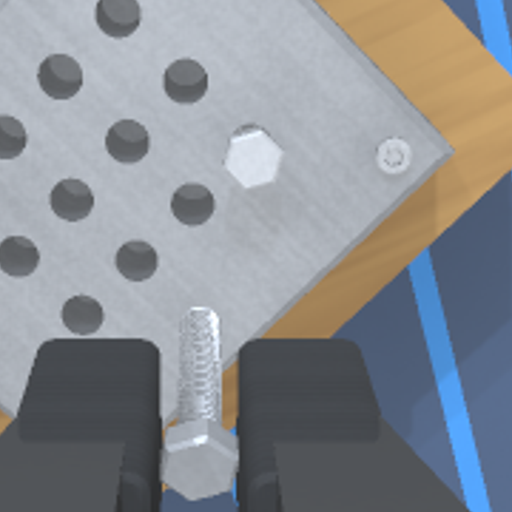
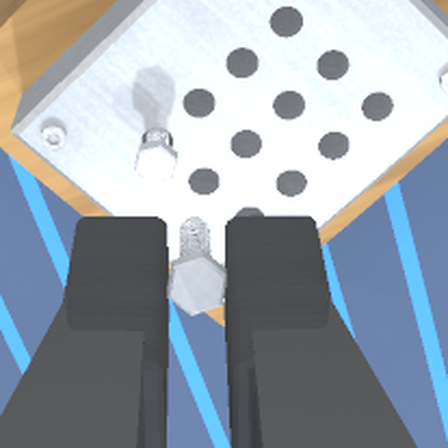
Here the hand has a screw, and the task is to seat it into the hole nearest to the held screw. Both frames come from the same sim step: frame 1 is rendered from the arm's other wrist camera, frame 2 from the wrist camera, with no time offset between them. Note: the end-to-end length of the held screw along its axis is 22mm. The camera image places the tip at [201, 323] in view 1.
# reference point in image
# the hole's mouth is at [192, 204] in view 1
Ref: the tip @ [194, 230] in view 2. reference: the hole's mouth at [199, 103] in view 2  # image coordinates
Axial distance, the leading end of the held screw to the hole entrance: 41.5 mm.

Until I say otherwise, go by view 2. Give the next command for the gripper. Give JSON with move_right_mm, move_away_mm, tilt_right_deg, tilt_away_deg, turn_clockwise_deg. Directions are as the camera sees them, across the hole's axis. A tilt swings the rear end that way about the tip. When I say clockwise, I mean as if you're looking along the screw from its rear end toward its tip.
{"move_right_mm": 0.9, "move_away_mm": 1.2, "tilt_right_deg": -1, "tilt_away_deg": 15, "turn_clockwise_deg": 0}
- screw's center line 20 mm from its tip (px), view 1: [199, 456]
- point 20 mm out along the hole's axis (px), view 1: [192, 249]
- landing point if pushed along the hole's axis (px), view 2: [193, 96]
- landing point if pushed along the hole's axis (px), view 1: [200, 213]

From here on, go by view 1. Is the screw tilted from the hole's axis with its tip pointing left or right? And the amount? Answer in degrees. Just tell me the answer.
right, 1 degree
